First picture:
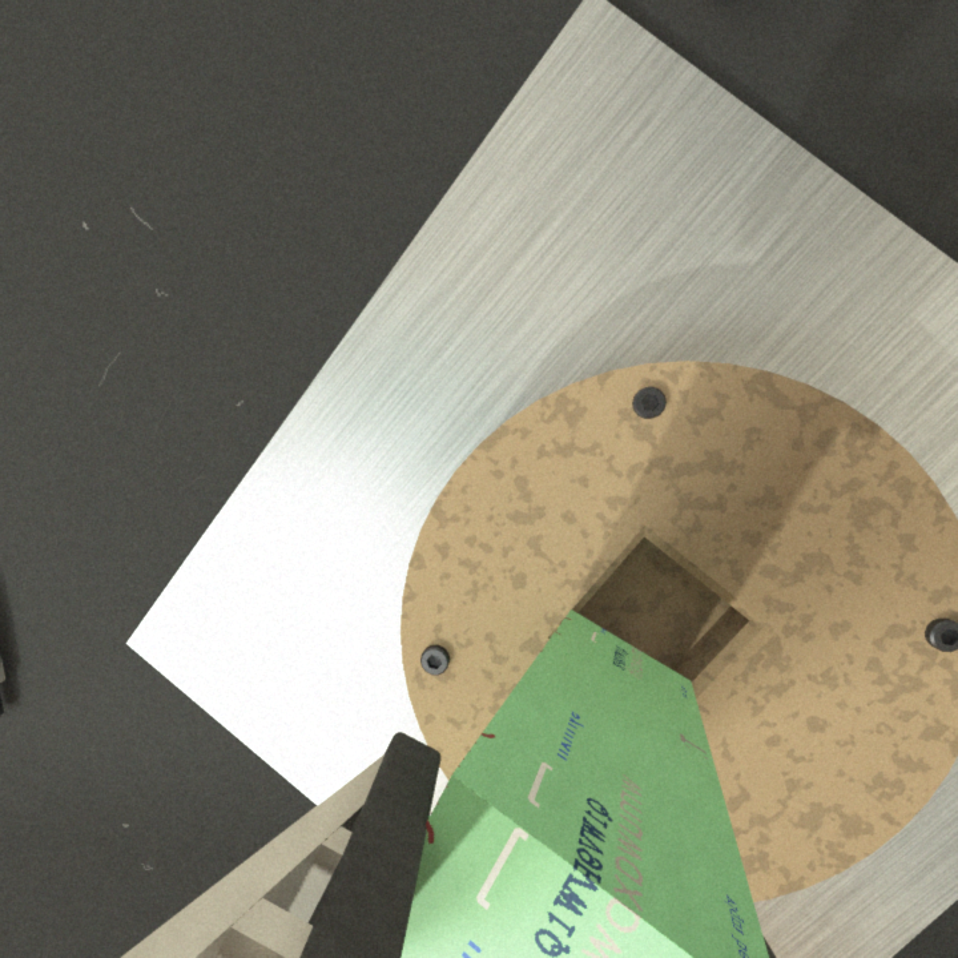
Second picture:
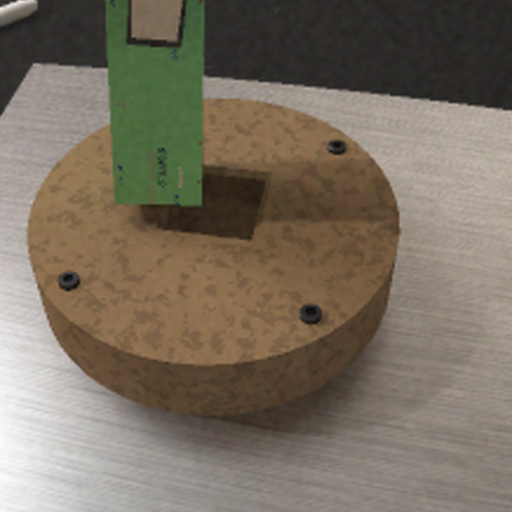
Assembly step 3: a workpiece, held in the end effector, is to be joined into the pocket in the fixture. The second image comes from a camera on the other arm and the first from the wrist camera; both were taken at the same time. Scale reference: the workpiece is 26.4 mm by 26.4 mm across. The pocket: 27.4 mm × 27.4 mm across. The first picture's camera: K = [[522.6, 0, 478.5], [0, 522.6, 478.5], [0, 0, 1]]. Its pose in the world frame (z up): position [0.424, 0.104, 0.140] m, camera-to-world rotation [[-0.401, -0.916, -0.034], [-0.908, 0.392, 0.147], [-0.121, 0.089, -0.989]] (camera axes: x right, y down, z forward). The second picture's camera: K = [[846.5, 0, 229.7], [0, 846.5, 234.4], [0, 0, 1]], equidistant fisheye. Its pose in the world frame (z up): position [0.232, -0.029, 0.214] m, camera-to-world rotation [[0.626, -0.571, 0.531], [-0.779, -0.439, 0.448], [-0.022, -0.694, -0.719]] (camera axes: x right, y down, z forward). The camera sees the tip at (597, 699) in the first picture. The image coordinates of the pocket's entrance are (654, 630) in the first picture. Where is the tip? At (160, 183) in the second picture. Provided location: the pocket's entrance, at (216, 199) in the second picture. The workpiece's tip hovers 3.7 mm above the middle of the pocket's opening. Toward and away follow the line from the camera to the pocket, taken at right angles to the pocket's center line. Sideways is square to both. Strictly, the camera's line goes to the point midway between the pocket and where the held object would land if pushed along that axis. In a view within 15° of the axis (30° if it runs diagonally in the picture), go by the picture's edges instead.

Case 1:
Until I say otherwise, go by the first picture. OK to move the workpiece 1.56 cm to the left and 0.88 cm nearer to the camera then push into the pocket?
No. That move goes the wrong way. Swing the workpiece's tail end 7° to the right and 11° further from the camera, pivoting on its tip. Twist it 12° clockwise, as seen from its tail end. Shift the workpiece 1.56 cm to the right and 0.88 cm nearer to the camera. Then push it straight in.
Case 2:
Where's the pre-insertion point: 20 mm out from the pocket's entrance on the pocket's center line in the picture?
(679, 674)
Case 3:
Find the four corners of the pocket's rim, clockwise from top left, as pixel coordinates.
(646, 538), (753, 624), (663, 720), (560, 636)
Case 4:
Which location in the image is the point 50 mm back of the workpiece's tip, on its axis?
(562, 850)
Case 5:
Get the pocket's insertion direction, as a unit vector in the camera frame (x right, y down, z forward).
[0.12, -0.09, 0.99]
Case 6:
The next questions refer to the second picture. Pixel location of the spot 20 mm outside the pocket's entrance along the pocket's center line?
(213, 151)
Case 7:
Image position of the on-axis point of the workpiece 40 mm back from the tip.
(158, 64)
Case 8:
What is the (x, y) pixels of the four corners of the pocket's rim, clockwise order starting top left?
(183, 166), (266, 175), (251, 236), (163, 225)
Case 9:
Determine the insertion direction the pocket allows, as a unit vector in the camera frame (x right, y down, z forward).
[0.02, 0.69, 0.72]
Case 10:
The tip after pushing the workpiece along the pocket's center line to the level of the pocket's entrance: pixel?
(161, 191)
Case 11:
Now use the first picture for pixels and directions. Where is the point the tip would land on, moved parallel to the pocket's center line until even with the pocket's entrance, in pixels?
(596, 690)
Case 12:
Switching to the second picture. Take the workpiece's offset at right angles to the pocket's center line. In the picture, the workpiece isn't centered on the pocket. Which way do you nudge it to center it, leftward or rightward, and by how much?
Rightward, 17.0 mm
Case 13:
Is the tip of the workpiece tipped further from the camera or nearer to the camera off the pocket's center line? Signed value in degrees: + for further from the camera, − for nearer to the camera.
-13
